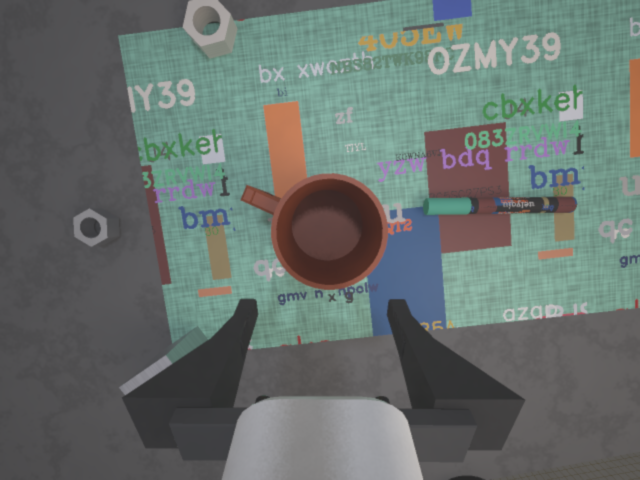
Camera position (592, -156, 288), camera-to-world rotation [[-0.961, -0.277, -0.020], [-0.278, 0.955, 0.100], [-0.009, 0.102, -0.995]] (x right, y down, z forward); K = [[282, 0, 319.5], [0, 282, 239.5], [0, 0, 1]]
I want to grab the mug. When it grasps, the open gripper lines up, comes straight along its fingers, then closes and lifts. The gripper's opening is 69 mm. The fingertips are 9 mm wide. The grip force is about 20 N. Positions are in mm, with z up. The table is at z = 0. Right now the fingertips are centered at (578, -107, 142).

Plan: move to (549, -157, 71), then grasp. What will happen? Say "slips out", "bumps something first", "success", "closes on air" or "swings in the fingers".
success
